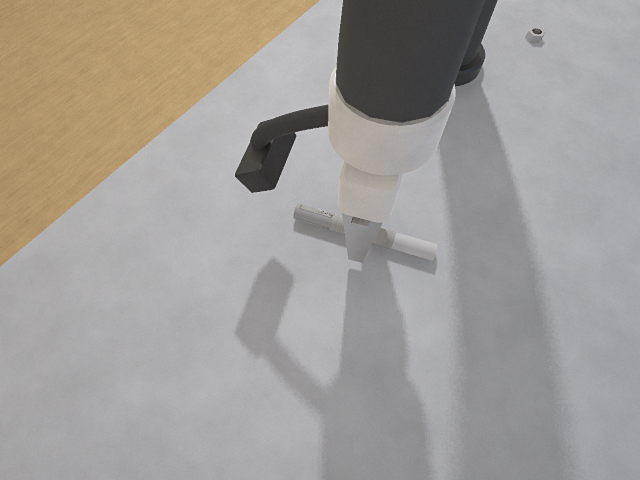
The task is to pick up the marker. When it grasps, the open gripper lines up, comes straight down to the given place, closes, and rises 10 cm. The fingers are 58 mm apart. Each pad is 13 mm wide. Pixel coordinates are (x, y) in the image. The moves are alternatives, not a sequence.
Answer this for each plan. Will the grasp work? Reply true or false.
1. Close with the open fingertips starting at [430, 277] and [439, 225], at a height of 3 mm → true
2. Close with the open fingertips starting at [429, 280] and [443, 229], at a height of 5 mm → true
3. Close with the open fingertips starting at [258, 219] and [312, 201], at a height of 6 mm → false
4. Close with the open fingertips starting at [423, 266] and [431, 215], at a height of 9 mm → true
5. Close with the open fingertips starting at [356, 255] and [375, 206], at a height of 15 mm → false
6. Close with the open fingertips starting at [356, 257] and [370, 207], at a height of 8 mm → true
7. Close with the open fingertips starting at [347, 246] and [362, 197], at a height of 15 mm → false
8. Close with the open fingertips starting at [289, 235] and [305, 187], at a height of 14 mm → false
